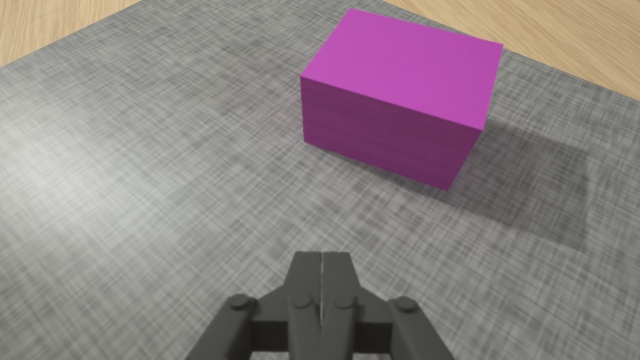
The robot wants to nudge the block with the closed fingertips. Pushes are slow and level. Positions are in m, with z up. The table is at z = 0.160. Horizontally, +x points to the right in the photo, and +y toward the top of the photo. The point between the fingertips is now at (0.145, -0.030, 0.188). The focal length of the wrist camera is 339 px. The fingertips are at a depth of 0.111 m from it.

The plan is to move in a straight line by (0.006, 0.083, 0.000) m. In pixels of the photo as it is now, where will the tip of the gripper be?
(335, 91)

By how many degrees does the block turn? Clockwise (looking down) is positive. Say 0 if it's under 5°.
19

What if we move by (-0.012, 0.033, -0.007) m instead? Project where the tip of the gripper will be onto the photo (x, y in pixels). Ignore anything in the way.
(292, 191)

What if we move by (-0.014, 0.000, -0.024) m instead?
(284, 287)

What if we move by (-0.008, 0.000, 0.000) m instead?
(297, 264)
